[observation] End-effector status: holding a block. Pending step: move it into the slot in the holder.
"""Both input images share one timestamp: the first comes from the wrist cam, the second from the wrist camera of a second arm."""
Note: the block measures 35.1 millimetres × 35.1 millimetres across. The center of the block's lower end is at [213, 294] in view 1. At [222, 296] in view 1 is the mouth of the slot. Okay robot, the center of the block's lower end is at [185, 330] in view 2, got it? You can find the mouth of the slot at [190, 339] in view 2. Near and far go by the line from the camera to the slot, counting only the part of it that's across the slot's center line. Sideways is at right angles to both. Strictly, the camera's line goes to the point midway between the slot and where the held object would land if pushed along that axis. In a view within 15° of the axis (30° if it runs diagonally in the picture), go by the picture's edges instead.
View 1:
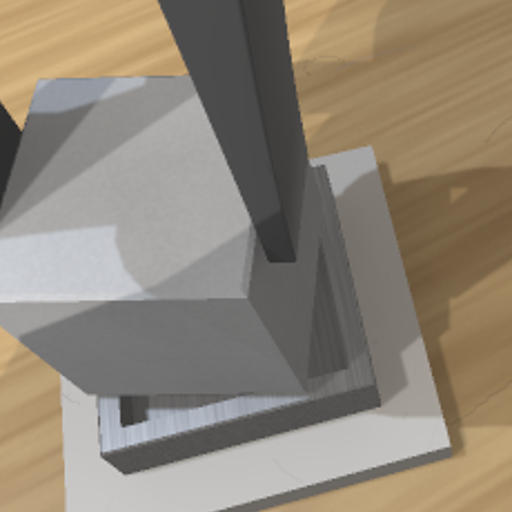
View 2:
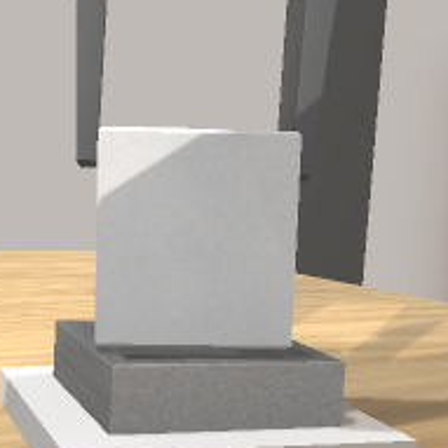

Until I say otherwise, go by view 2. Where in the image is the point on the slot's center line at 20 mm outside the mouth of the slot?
[196, 237]
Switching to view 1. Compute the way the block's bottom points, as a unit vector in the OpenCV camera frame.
[0.04, 0.52, 0.86]
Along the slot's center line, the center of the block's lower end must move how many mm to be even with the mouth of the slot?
1.7 mm
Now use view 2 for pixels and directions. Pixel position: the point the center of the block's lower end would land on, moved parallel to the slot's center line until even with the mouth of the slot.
[184, 339]
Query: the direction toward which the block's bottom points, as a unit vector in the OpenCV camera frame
[-0.02, 0.99, 0.15]
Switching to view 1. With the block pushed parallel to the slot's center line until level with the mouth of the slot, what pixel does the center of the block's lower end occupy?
[215, 298]
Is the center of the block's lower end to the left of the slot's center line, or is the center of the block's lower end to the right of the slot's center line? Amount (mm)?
1.1 mm left
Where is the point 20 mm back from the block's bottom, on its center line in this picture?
[176, 240]
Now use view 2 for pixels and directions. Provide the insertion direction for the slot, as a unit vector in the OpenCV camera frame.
[-0.06, 0.99, 0.14]
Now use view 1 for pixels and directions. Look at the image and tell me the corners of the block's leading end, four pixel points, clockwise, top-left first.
[134, 209], [319, 206], [302, 389], [95, 392]
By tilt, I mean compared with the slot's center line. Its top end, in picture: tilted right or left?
left
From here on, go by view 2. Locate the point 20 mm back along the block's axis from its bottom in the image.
[188, 228]
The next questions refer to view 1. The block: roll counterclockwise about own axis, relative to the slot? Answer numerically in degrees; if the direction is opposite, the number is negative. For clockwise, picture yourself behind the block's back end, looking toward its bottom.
-15
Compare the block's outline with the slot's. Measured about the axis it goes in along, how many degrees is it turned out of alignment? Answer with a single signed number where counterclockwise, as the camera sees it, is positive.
-15 degrees
